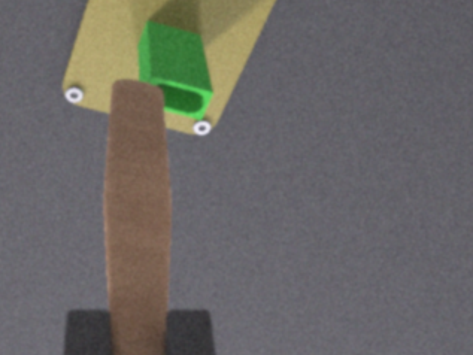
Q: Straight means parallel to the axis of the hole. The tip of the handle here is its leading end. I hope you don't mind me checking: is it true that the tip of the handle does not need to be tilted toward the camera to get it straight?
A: No
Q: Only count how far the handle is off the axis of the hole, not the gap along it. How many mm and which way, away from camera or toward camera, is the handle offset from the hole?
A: 7 mm toward the camera.
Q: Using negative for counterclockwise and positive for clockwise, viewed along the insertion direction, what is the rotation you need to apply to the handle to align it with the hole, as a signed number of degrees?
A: +4°
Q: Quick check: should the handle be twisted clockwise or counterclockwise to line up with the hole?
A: clockwise
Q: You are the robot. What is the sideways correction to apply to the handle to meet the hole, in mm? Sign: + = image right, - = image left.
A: +12 mm
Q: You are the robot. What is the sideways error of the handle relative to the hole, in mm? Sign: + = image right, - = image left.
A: -12 mm
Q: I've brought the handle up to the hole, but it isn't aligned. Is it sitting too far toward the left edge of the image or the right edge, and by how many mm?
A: The left edge, 12 mm
